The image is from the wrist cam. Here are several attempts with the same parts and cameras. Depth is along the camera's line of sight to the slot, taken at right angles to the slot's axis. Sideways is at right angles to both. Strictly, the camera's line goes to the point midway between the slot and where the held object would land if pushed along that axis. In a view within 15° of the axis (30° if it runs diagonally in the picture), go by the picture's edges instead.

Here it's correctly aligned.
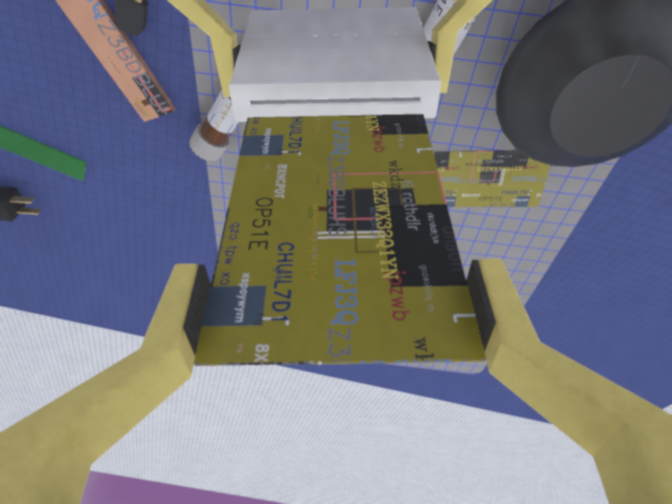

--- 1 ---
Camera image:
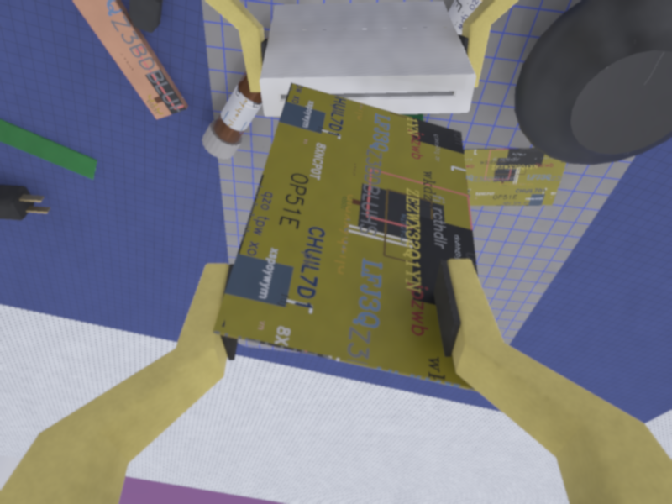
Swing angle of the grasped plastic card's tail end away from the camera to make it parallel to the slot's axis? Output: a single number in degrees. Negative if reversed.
-1
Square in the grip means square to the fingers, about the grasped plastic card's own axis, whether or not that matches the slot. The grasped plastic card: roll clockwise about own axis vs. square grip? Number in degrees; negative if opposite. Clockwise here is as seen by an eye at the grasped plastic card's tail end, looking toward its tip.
15
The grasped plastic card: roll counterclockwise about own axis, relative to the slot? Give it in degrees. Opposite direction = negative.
-16
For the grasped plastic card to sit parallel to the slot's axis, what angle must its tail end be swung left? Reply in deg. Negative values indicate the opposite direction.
-7
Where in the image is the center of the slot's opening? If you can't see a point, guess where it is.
(367, 96)

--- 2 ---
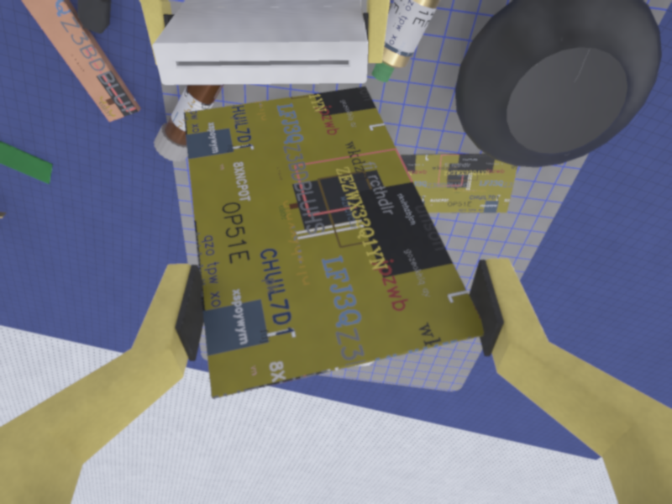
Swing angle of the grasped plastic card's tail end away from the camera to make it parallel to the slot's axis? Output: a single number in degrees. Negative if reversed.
-5
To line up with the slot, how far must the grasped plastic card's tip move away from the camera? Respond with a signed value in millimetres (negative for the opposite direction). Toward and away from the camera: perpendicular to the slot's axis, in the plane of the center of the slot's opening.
-2
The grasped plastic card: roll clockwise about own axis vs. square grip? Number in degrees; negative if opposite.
1
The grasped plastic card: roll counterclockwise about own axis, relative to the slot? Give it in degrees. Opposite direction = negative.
1
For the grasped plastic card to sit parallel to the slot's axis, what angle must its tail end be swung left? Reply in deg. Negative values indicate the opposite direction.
16
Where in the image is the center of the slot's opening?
(262, 63)

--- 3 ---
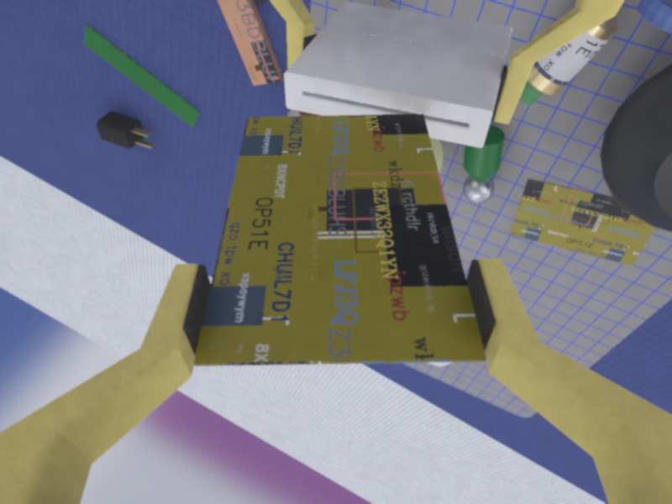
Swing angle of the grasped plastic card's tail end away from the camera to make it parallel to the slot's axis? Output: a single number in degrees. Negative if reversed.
10
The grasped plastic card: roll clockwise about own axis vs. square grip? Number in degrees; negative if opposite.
0
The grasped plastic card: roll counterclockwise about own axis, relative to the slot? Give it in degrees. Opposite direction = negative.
2
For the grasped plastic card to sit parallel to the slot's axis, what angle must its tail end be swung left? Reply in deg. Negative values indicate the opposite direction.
17
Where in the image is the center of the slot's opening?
(381, 109)

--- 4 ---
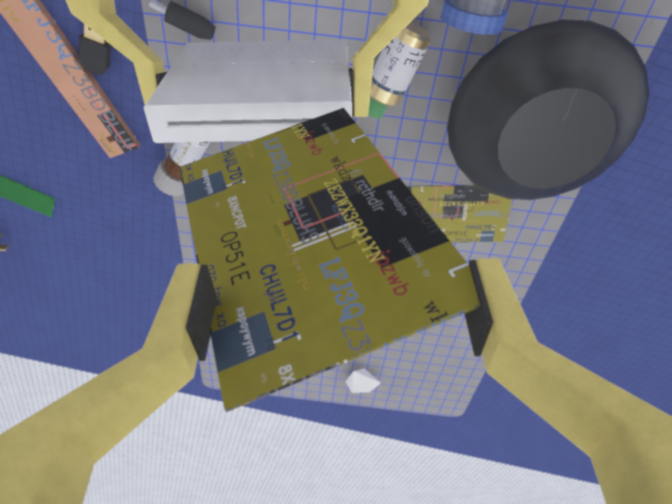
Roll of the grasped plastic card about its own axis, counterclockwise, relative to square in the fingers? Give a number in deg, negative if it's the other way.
11
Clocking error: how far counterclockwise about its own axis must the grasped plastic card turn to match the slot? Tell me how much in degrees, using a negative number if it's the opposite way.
-11
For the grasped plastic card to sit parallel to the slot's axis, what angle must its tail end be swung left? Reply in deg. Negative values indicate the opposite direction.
18
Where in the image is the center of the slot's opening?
(250, 122)

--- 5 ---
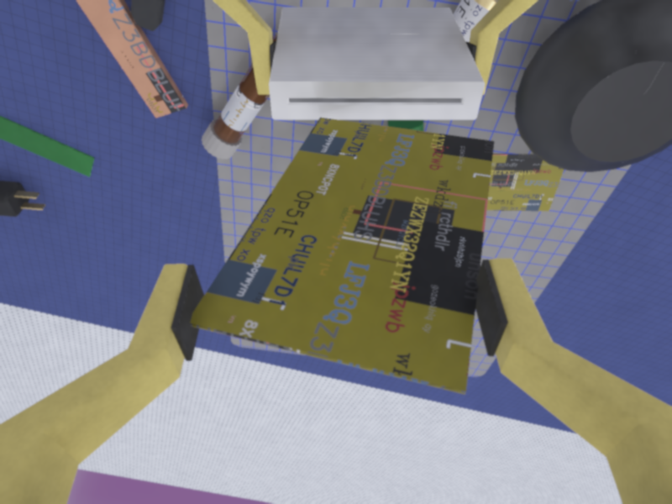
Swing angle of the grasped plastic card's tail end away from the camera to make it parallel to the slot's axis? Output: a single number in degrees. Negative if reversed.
6
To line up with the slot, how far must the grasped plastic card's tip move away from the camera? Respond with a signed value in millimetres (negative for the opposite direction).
-6
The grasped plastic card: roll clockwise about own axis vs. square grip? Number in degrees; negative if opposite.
0
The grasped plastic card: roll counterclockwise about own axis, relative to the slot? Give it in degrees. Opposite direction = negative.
1
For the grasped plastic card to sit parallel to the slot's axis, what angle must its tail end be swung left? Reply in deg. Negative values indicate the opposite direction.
-16
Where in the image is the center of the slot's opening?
(375, 101)

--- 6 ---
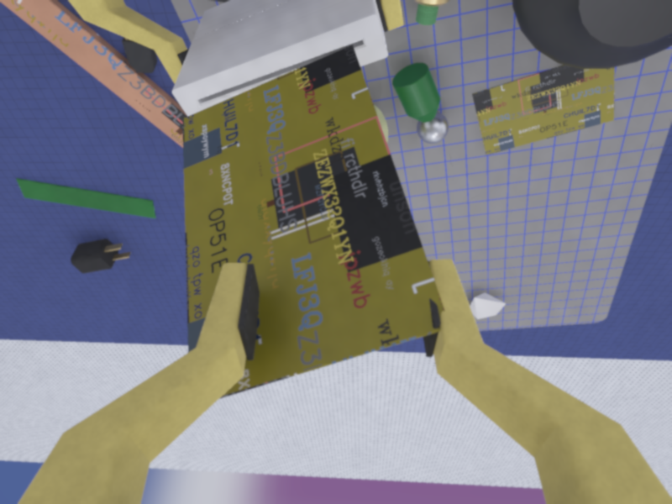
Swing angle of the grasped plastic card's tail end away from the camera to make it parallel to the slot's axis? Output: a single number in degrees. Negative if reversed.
-7
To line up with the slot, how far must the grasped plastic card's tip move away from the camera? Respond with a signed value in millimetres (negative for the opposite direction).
1
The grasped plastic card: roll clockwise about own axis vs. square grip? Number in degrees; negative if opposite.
-18
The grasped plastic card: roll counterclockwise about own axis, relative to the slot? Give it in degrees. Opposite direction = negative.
0
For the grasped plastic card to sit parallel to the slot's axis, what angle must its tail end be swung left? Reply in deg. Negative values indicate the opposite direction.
12
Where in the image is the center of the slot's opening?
(277, 74)

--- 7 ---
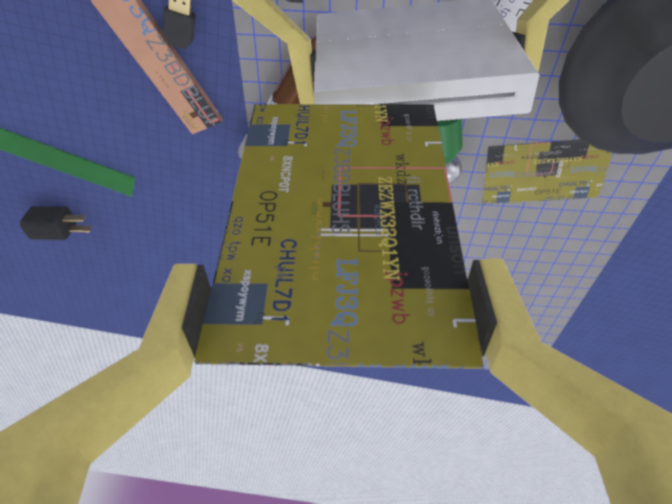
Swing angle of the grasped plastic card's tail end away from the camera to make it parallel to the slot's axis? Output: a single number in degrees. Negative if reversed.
-3
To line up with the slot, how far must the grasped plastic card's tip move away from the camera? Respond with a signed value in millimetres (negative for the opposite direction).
5
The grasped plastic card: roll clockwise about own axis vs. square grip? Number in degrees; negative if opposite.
0
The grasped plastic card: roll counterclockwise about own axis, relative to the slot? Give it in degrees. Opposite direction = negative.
-4
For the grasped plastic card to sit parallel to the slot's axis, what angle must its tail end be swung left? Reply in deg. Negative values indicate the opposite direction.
-3
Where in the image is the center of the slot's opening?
(424, 102)
